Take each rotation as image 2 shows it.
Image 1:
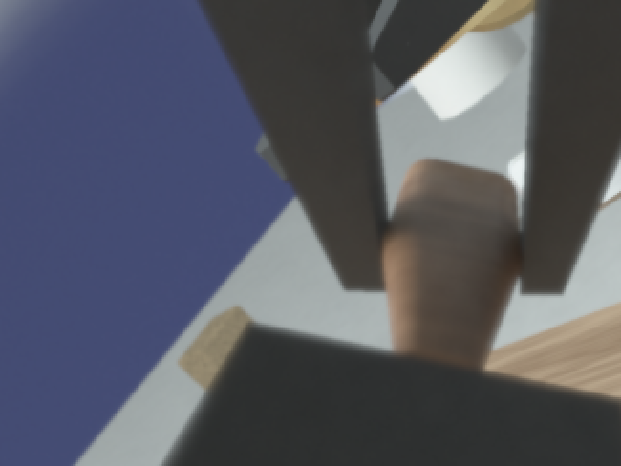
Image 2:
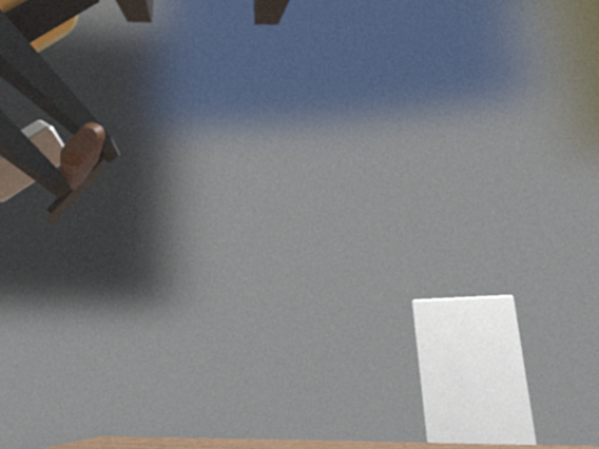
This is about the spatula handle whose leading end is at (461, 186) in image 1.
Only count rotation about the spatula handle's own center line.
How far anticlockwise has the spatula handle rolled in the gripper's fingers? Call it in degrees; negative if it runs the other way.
11.1

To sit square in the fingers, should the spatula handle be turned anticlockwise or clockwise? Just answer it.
Clockwise
